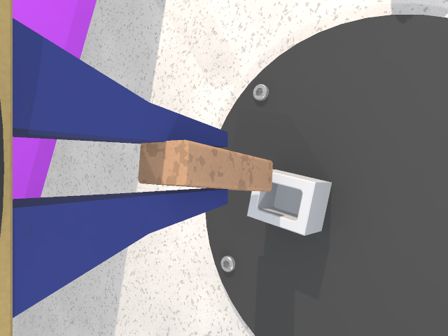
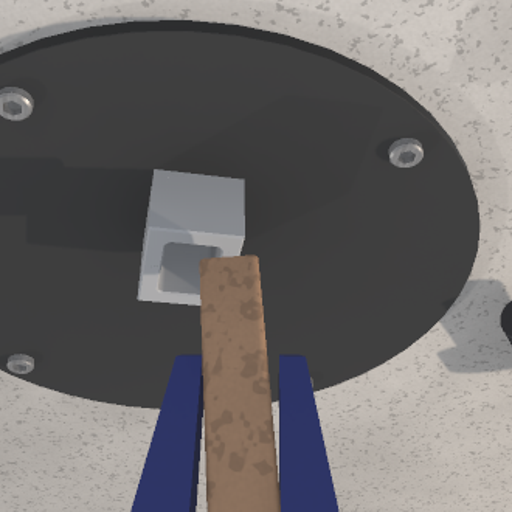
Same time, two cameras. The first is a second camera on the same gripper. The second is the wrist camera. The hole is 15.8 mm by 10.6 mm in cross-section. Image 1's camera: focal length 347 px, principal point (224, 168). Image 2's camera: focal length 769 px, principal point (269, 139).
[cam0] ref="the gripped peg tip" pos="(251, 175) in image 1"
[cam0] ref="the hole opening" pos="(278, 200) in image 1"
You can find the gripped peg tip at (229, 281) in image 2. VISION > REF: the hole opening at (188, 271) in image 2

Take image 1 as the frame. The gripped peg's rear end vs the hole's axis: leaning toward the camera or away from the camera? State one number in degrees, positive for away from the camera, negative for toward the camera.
-4
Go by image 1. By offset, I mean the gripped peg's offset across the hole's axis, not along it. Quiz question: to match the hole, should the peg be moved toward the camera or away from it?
Toward it
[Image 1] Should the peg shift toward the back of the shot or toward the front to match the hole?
Toward the front
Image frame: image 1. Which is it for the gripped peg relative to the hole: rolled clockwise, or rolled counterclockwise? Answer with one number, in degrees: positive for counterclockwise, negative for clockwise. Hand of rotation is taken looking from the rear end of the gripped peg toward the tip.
11
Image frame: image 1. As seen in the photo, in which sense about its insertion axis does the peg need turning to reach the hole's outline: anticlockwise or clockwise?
clockwise
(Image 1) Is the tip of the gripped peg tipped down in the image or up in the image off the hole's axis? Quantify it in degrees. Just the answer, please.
Down, 3°
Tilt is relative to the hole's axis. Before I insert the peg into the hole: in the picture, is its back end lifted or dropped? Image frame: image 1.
Lifted
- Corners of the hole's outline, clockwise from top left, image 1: (262, 180), (302, 190), (296, 221), (256, 208)
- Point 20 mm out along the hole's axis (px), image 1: (246, 202)
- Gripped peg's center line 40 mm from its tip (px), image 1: (171, 163)
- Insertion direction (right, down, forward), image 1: [0.61, 0.04, 0.79]
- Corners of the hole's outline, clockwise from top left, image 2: (166, 242), (222, 248), (209, 297), (157, 292)
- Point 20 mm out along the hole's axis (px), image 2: (184, 364)
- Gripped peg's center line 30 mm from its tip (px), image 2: (240, 447)
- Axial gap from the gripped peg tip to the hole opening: 7.3 mm
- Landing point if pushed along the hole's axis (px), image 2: (230, 248)
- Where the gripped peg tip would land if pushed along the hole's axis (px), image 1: (262, 176)
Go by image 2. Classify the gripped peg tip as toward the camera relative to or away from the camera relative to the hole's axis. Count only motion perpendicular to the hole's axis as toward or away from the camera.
Toward
